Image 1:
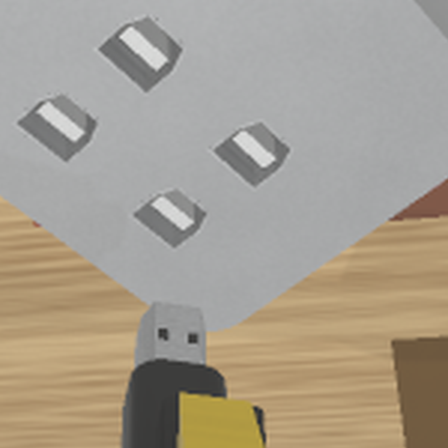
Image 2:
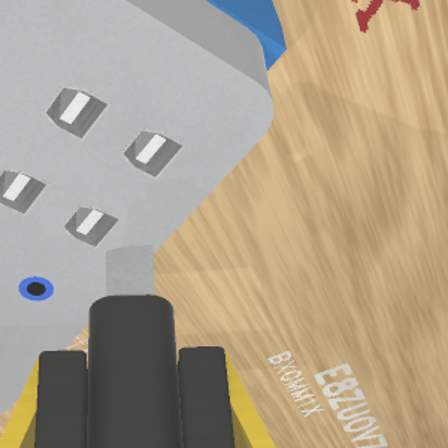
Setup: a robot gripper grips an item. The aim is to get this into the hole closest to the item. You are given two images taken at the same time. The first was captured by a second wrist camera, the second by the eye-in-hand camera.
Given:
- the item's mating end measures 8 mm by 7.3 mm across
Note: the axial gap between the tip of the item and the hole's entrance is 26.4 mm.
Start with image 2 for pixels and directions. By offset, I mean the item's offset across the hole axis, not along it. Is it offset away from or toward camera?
Away
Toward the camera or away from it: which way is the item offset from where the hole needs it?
Away
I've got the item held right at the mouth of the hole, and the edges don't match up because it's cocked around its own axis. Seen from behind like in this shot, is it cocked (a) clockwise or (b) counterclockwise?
b
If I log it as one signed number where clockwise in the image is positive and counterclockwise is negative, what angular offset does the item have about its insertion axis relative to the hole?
-34.5°
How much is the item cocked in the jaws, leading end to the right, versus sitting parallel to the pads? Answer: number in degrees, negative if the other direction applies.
0.0
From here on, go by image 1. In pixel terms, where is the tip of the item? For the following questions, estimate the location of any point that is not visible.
[172, 324]
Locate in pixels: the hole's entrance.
[172, 216]
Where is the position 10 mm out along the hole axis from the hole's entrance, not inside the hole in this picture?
[172, 264]
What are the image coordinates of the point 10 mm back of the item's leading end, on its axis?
[173, 383]
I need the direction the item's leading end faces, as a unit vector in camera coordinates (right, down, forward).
[-0.06, -0.77, 0.63]
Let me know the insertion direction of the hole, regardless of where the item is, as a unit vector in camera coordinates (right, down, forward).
[-0.05, -0.77, 0.63]
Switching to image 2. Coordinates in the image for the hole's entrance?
[150, 152]
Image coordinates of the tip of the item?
[129, 263]
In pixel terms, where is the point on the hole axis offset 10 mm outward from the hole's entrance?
[152, 189]
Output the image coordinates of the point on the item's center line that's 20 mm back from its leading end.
[132, 359]
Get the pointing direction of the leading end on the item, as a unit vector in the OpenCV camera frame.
[-0.06, -0.77, 0.63]
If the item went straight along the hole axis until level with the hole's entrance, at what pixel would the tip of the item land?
[127, 156]
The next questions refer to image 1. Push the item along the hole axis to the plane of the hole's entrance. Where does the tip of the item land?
[171, 191]
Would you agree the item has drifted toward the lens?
Yes
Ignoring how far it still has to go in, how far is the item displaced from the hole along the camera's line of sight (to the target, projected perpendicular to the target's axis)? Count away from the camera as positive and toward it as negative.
-4 mm
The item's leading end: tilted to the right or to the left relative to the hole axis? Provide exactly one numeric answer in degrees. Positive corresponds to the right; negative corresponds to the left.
-0.5
